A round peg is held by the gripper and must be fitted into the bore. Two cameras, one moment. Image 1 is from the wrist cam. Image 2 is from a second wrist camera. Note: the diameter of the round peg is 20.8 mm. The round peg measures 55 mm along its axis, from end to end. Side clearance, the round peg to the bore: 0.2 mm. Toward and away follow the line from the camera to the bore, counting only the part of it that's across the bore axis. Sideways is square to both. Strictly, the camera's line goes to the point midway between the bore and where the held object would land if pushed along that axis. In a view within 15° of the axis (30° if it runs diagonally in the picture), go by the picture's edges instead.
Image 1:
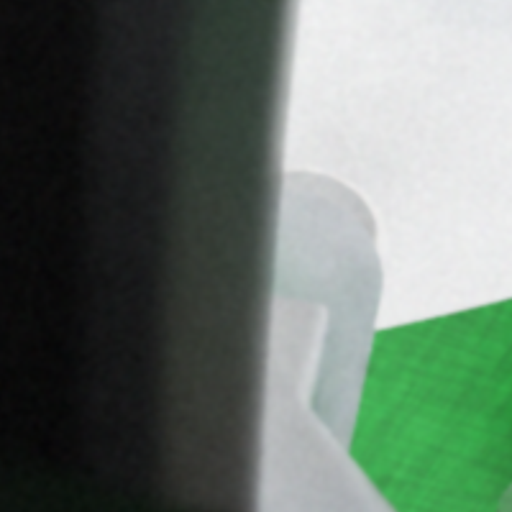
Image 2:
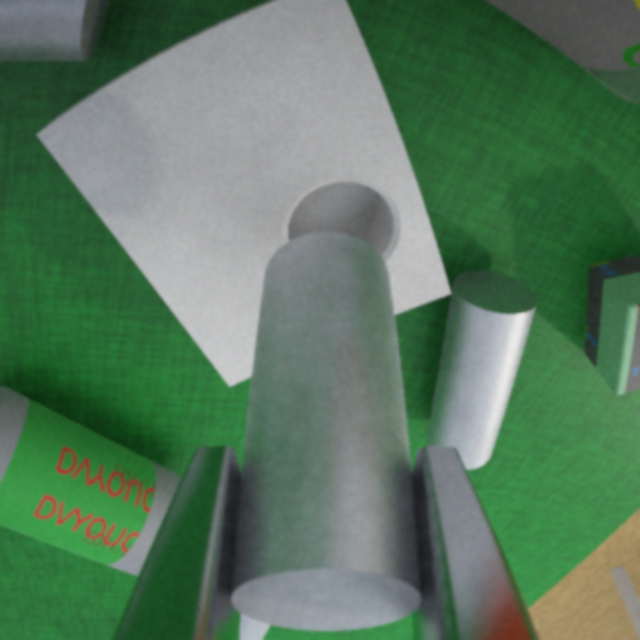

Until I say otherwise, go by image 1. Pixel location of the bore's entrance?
x=301, y=242
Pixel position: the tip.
x=293, y=275
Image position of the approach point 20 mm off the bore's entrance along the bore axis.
x=294, y=326
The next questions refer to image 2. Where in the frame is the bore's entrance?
x=342, y=232
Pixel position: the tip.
x=326, y=283
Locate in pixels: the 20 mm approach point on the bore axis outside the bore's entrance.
x=367, y=280
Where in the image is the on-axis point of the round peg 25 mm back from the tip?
x=326, y=394
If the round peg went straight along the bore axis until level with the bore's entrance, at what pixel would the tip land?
x=309, y=237
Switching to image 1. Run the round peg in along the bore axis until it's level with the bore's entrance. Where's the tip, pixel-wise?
x=301, y=200
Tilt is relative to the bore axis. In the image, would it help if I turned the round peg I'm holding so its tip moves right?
No
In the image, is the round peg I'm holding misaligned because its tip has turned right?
Yes
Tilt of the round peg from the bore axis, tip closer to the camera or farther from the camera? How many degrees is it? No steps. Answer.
10° farther
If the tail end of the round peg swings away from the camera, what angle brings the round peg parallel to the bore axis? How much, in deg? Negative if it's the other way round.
10
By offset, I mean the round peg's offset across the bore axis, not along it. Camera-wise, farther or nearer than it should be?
Nearer
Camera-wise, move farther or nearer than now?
Farther
